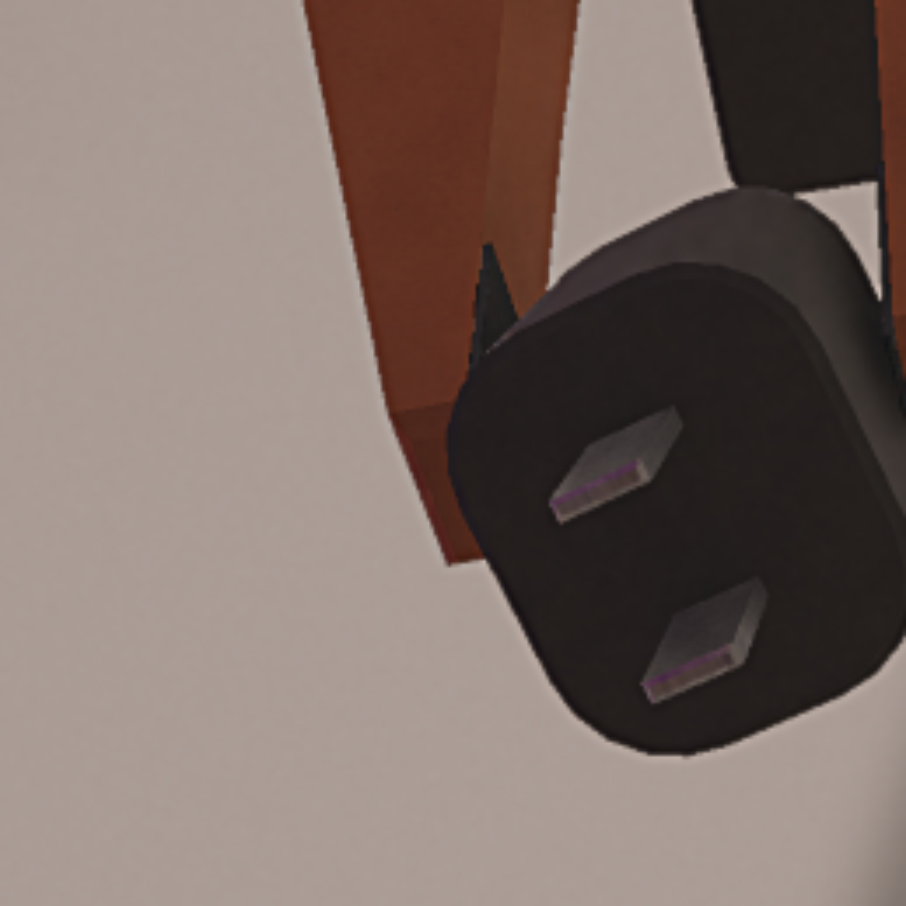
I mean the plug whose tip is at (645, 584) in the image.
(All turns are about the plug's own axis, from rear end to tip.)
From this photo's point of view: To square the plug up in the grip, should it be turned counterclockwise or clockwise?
Clockwise

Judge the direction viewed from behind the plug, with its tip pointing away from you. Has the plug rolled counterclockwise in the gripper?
No
